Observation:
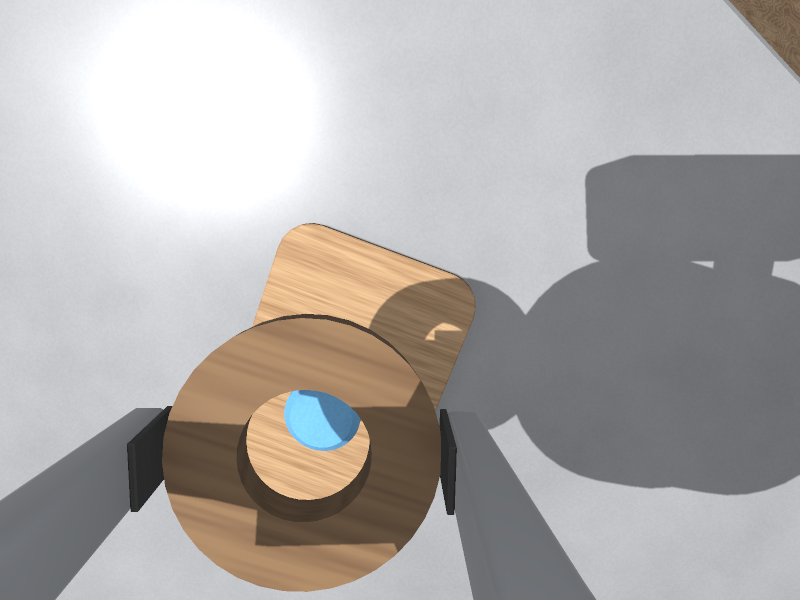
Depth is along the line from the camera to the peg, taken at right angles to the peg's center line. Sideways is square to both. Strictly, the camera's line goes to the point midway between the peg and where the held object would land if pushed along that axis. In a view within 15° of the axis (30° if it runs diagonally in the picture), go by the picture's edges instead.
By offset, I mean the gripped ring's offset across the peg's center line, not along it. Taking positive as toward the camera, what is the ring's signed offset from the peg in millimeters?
+16.1 mm

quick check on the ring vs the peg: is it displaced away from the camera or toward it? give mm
toward the camera, 16.1 mm

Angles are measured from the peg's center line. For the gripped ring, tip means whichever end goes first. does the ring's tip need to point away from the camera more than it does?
no

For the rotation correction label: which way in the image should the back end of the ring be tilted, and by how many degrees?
Left, 3°

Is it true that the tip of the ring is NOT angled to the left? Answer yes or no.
no

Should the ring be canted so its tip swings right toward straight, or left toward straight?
Right
